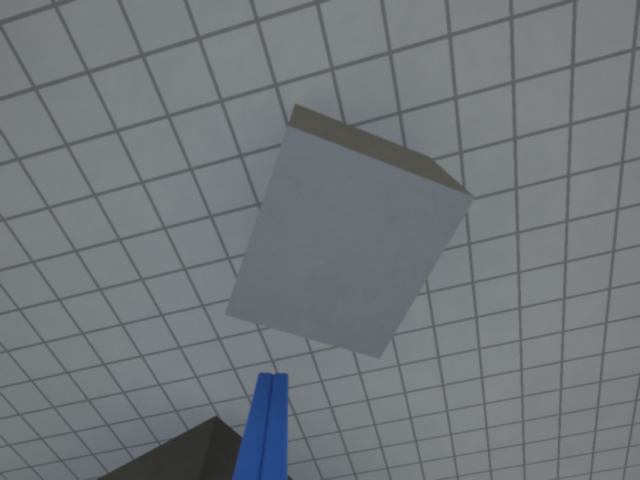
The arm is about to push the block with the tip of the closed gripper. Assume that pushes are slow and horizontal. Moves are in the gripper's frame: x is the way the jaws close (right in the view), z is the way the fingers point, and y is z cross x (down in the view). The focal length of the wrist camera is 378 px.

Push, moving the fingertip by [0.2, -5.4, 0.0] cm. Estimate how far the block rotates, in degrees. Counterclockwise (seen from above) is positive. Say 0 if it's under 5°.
-21

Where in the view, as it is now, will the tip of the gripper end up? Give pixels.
[277, 247]

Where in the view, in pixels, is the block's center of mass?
[336, 228]
